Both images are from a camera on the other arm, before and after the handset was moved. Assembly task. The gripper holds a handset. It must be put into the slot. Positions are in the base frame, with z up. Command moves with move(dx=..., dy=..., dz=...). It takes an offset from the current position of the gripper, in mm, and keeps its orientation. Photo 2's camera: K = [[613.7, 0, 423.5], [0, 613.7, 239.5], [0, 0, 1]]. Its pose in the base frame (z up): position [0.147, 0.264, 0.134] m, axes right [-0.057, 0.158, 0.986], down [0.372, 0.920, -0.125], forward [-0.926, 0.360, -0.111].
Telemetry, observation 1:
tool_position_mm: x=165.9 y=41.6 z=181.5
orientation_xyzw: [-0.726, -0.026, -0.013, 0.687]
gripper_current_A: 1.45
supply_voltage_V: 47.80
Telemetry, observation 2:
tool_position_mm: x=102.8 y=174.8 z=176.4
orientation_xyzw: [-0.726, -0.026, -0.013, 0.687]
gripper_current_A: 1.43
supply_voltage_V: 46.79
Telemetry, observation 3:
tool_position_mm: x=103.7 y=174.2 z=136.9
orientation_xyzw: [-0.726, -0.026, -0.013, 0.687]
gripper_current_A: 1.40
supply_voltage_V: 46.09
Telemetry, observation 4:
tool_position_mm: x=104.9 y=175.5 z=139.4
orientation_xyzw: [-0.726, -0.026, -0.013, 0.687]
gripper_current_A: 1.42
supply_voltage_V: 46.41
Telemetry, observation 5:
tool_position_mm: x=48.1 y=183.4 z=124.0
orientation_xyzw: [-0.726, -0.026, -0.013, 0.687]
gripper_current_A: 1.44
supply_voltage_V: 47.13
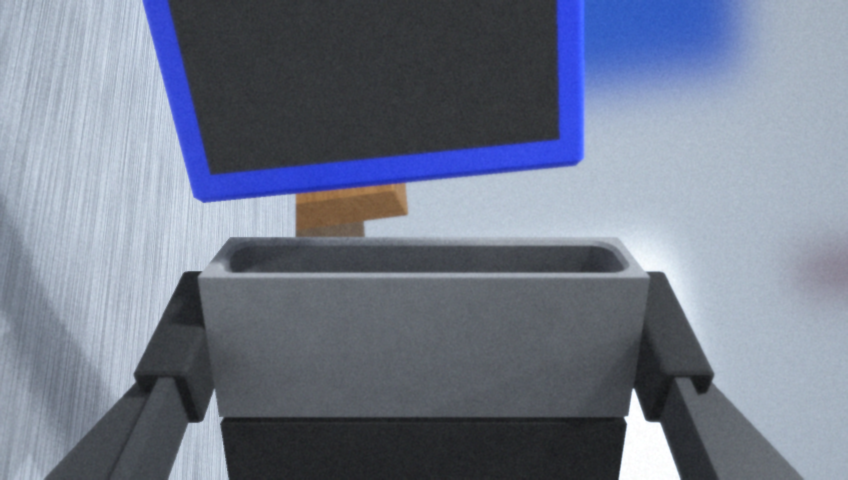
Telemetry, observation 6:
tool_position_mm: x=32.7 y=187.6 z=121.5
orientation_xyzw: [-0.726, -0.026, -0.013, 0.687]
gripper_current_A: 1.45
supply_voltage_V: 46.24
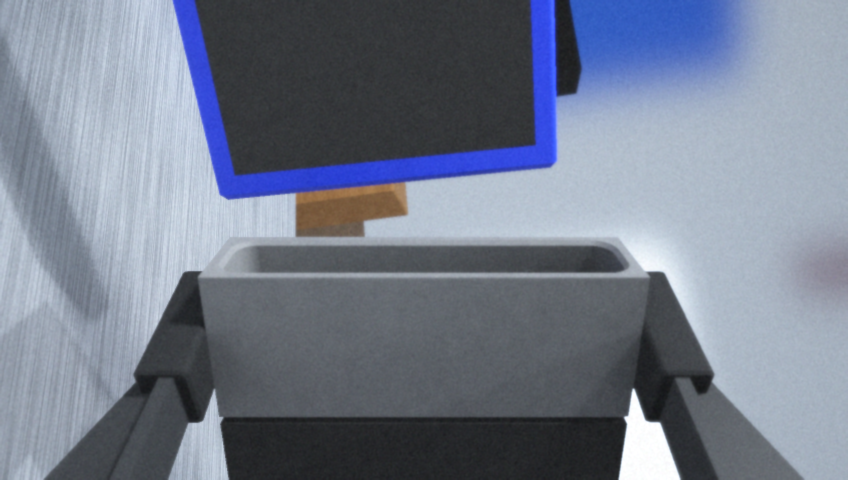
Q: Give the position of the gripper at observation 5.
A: x=48.1 y=183.4 z=124.0
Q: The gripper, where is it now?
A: x=32.7 y=187.6 z=121.5
